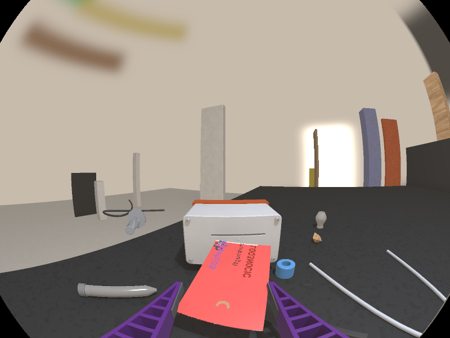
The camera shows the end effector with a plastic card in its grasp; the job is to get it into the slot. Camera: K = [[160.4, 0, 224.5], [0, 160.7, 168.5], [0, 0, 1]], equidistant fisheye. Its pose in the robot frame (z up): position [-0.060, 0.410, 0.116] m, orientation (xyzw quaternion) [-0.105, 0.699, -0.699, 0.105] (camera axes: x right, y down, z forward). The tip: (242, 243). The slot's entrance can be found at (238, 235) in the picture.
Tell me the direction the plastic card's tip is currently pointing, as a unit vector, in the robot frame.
[0.03, -0.98, 0.20]
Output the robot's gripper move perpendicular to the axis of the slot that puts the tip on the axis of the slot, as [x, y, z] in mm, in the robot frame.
[3.6, 1.1, 5.7]
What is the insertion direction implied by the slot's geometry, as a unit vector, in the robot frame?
[0.29, -0.96, 0.00]
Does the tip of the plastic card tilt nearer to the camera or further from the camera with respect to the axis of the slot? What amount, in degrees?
8.1° nearer
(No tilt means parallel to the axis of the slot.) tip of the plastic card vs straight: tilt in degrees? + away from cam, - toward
-8.1°
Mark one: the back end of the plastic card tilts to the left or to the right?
left
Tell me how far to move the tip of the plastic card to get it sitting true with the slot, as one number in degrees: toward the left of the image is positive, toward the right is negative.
17.3°
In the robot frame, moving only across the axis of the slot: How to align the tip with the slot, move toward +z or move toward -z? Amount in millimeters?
5.7 mm +z
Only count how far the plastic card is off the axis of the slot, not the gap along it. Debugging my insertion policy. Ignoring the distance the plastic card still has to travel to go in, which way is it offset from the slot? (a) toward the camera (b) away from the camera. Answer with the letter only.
b
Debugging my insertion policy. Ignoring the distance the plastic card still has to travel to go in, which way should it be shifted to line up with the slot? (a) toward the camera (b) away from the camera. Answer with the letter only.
a
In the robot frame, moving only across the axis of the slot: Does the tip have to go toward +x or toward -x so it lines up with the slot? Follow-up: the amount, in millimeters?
3.6 mm +x
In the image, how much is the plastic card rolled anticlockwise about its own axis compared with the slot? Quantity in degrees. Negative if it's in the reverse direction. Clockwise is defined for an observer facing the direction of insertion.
0.0
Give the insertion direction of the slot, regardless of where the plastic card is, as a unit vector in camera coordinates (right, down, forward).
[0.00, 0.00, 1.00]
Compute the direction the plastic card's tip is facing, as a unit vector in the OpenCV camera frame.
[0.26, -0.20, 0.95]
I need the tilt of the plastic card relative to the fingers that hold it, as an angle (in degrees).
19.1
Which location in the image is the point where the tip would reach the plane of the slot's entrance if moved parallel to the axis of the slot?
(242, 240)
